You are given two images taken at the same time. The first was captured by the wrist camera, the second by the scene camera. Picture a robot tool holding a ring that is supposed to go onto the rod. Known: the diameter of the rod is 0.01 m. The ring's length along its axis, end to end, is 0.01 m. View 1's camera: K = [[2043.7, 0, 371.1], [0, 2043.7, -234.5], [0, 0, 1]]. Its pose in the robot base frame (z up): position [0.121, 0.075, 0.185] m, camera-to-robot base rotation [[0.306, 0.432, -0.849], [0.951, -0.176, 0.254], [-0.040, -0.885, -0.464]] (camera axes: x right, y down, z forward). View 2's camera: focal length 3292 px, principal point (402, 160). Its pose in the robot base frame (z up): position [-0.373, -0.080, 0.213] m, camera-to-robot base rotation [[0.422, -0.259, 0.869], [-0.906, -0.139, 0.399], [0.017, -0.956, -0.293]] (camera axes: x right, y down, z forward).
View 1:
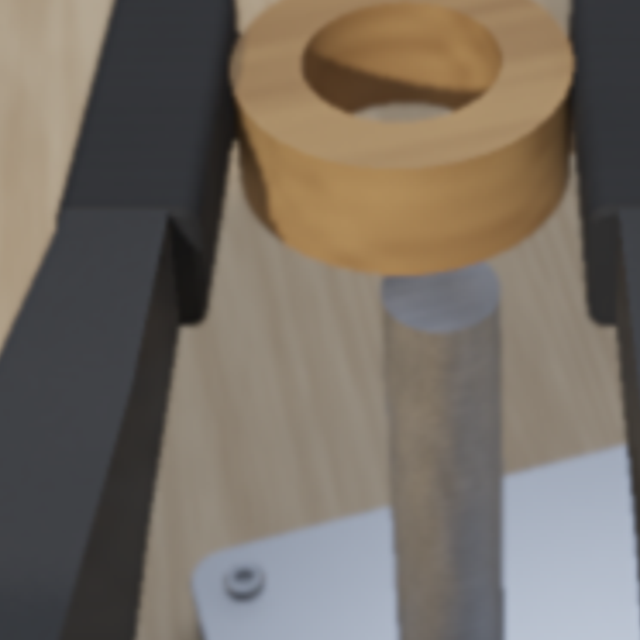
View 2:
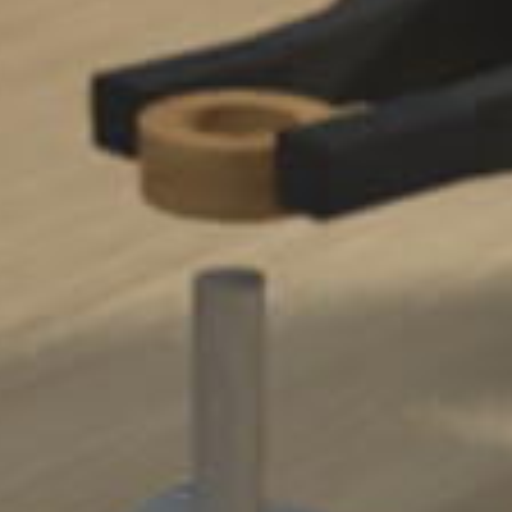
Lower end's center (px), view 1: (405, 164)
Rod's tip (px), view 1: (440, 289)
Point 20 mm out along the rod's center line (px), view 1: (434, 93)
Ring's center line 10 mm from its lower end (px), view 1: (401, 62)
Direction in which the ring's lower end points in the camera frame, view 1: [0.04, 0.88, 0.46]
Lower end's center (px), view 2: (239, 193)
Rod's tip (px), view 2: (229, 278)
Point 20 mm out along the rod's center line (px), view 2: (229, 135)
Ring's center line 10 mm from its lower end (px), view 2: (239, 121)
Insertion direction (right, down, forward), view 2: [-0.02, 0.96, 0.29]
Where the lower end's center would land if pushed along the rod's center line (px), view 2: (239, 283)
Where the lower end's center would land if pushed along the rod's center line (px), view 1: (409, 285)

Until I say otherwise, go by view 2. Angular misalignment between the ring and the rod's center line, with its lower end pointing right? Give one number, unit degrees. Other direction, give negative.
0

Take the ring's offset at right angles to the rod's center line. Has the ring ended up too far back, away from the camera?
No

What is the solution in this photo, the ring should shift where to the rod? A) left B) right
A

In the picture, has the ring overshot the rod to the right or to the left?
It has overshot to the right.
